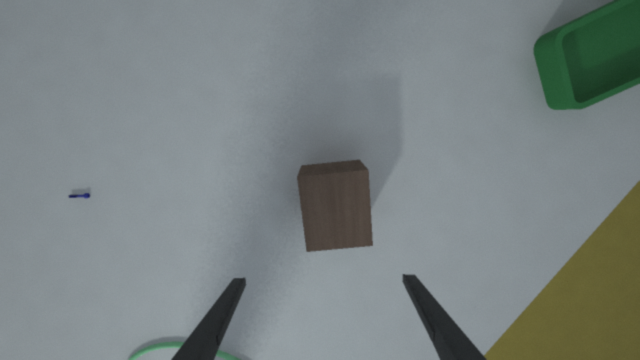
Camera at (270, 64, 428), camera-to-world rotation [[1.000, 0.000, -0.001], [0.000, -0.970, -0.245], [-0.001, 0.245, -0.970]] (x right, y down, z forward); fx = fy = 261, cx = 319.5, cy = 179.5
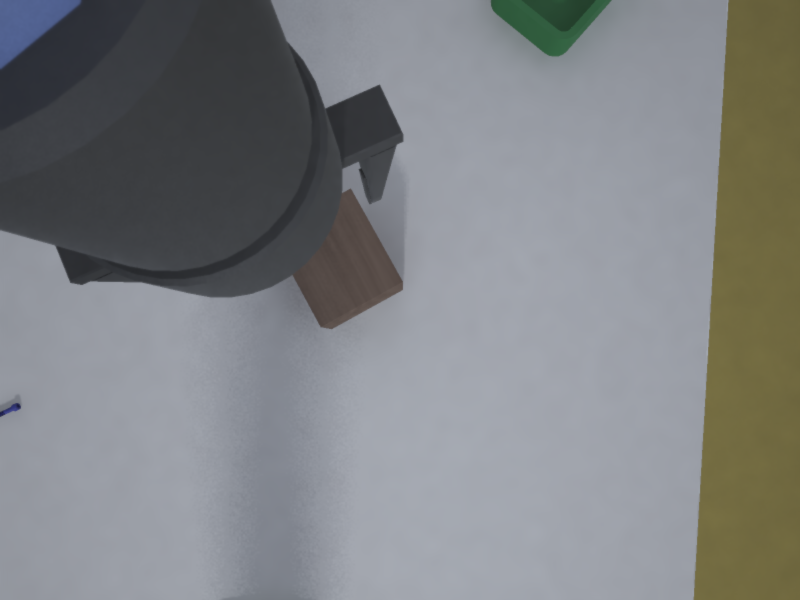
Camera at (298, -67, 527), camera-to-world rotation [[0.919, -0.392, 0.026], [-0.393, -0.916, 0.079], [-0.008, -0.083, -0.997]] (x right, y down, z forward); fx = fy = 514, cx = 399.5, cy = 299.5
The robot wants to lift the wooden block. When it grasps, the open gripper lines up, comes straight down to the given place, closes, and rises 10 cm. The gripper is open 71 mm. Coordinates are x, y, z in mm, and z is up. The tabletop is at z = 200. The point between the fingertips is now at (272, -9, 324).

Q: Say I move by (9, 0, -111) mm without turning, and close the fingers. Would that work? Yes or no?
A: Yes

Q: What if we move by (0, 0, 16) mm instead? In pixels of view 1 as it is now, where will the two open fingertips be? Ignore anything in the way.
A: (234, 305) and (414, 302)

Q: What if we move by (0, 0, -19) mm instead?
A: (255, 258) and (391, 255)

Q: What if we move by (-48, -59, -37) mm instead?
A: (193, 325) and (303, 323)

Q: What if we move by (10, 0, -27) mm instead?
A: (277, 250) and (405, 248)

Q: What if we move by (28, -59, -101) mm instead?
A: (314, 268) and (394, 267)

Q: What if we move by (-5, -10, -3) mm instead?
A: (237, 294) and (387, 291)
